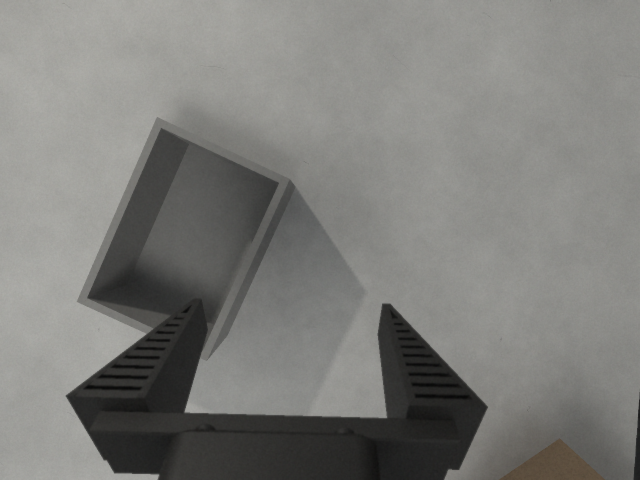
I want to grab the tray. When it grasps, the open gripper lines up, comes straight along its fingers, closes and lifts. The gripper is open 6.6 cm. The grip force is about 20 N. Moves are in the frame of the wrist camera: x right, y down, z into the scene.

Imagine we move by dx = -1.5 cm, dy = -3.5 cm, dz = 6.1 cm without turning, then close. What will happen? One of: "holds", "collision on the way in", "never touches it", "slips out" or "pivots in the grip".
holds

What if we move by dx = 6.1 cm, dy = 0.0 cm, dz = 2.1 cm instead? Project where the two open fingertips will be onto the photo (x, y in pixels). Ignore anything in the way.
(360, 304) and (511, 308)

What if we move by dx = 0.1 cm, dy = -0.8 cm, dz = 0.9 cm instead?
(213, 289) and (378, 294)
